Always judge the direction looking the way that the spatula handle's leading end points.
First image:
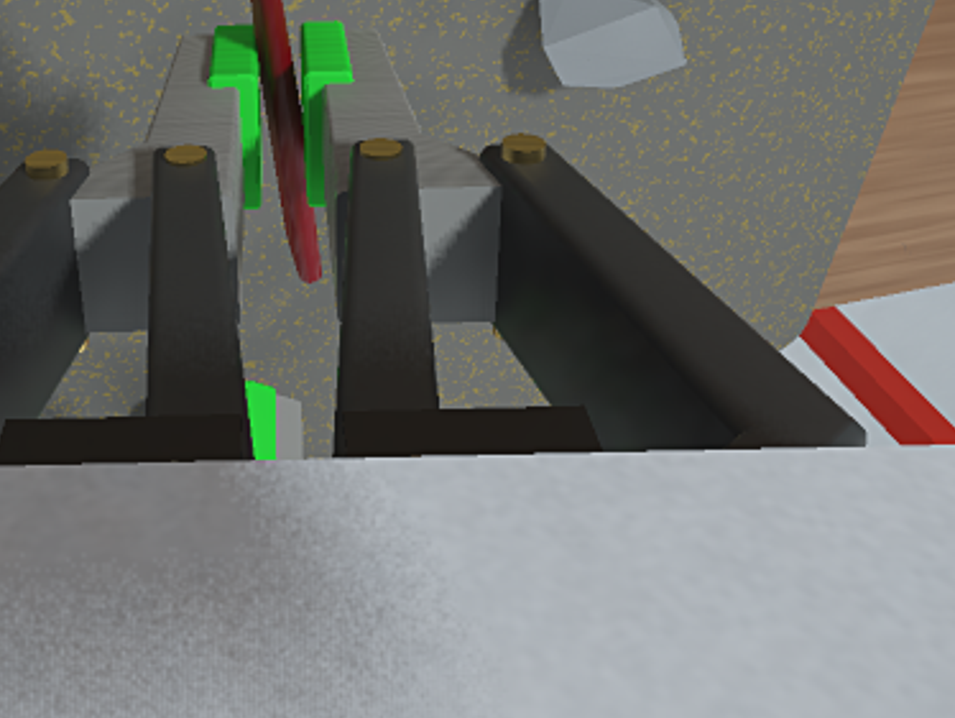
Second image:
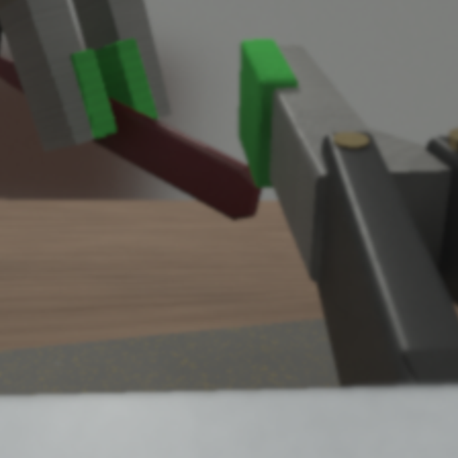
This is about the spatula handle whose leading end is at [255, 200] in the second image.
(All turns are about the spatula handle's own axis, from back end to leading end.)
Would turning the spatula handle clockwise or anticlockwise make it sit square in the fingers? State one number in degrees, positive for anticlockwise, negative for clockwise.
-13
